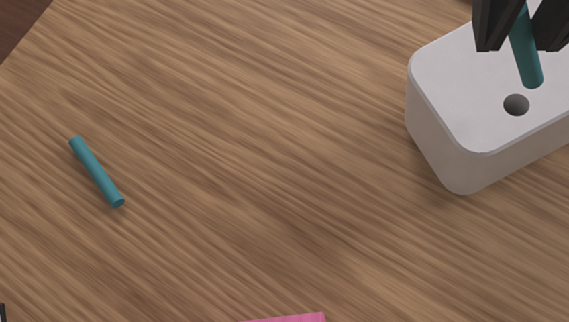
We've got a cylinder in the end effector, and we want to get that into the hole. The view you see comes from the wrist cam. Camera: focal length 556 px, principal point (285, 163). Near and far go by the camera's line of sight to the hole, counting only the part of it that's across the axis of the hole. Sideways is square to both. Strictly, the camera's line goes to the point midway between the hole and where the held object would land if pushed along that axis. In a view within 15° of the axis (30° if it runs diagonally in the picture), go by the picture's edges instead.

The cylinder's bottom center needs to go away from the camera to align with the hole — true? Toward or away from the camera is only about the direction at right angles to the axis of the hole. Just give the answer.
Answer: no
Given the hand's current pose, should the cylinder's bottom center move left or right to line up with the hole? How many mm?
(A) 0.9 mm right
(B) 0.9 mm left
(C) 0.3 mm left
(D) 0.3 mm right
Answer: B
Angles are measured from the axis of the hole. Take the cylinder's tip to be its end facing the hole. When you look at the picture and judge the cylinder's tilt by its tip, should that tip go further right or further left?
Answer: The tip should go further left.
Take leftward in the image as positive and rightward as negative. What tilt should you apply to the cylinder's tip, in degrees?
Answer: 16.8°
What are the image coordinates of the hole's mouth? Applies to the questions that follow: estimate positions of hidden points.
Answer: (516, 104)
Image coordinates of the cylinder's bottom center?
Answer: (532, 79)
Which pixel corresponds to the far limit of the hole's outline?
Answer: (521, 94)
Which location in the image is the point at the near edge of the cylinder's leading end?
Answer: (528, 88)
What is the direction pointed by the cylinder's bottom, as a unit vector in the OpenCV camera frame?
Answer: [0.48, 0.32, 0.82]
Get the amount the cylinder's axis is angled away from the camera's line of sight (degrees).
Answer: 27.2°
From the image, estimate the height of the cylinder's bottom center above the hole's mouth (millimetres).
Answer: 12.1 mm
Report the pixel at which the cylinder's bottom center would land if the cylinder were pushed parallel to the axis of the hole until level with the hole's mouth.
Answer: (522, 99)
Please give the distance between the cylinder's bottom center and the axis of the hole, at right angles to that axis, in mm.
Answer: 2.5 mm
